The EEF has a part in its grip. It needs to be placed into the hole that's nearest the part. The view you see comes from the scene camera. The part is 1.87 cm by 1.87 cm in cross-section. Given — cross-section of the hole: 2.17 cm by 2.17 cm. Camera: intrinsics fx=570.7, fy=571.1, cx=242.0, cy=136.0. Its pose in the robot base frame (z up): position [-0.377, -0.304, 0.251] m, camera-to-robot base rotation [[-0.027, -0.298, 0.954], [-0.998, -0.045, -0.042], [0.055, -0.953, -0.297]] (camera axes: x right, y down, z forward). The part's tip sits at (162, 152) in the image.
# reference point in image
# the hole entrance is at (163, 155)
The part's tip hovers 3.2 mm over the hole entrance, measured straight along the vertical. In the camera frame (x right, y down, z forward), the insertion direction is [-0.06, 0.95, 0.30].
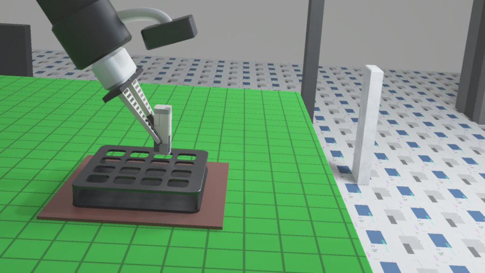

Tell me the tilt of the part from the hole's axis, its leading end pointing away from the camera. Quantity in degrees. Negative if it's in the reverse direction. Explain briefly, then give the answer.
If it were straight, the part would be seen about 71° from end-on
It's seen about 71° from end-on
Its rear end leans 71 - 71 = 0°
Final answer: 0

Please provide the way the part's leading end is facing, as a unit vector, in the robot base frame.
[0.00, 0.00, -1.00]

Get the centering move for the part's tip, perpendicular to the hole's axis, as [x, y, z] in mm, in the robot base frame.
[-1.2, -0.8, 0.0]
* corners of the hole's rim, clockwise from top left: (155, 151), (173, 152), (171, 158), (152, 157)
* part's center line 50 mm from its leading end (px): (162, 111)
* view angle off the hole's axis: 71°
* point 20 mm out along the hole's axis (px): (163, 138)
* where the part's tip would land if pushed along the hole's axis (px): (162, 154)
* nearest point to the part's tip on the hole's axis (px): (163, 152)
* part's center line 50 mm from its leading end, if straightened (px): (163, 111)
